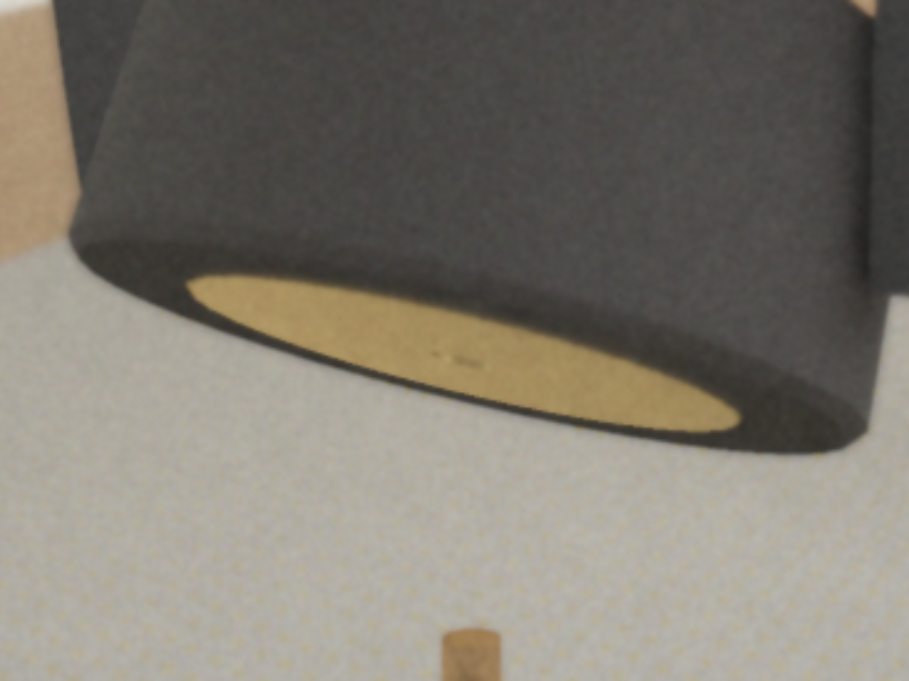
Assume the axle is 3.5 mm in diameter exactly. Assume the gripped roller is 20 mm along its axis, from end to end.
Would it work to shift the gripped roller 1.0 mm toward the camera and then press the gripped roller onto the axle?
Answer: Not yet. Swing the gripped roller's rear end 14 degrees left and 16 degrees toward the camera, pivoting on its leading end. Then make that move, and slide it straight on.
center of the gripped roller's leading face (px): (463, 361)
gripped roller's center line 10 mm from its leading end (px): (504, 198)
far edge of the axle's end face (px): (471, 627)
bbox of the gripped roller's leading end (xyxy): [64, 235, 863, 458]
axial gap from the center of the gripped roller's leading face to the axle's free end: 15.6 mm
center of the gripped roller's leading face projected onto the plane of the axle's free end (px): (463, 632)
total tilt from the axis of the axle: 21 degrees
